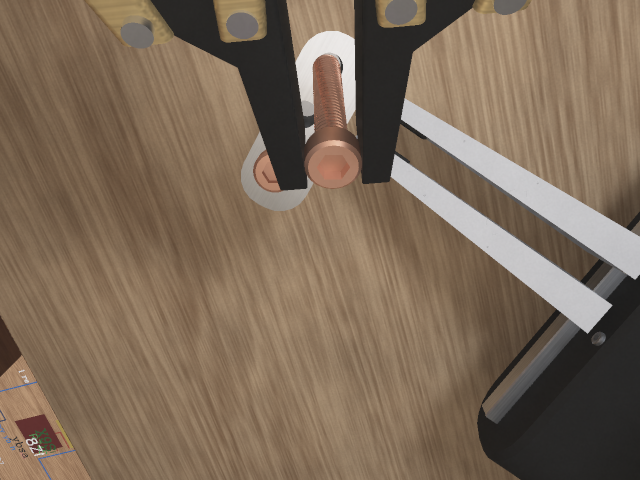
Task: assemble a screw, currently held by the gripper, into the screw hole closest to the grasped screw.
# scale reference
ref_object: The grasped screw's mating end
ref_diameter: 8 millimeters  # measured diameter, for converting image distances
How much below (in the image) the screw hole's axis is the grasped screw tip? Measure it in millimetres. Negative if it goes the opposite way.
-0.5
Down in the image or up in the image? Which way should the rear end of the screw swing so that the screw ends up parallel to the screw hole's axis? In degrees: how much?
Up, 22°
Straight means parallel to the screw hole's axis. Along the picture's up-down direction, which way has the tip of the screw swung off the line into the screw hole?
Upward
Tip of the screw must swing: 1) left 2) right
2
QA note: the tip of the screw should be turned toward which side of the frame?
Right
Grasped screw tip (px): (326, 67)
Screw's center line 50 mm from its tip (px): (333, 164)
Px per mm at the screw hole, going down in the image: 3.4
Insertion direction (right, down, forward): [0.01, -0.34, 0.94]
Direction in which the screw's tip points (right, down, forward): [-0.02, -0.66, 0.75]
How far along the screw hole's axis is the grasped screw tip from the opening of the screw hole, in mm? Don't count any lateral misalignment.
Unclear when looking along the axis: probably 8 to 25 mm. A side view would help.
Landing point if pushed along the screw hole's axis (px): (326, 65)
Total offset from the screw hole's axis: 0.9 mm
